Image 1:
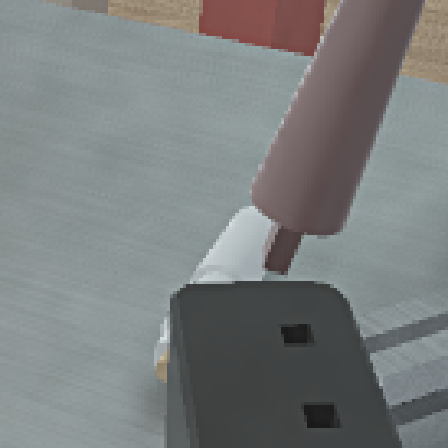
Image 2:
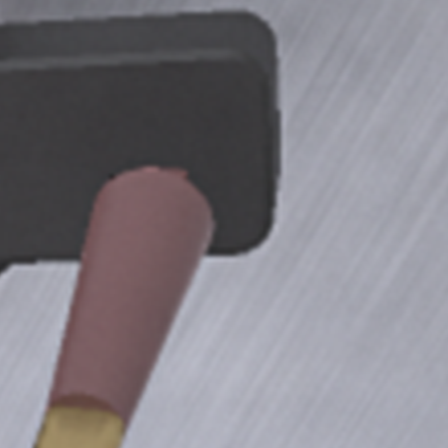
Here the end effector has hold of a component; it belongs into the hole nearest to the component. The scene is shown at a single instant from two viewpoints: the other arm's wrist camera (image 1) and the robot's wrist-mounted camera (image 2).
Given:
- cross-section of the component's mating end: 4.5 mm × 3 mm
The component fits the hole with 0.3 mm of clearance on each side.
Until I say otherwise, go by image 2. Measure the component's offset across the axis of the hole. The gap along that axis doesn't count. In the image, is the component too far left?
No
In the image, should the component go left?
Yes
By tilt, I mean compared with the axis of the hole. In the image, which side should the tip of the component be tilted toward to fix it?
Left
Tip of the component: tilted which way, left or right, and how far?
5° to the right
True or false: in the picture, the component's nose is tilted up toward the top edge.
True
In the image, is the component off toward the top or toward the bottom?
Top
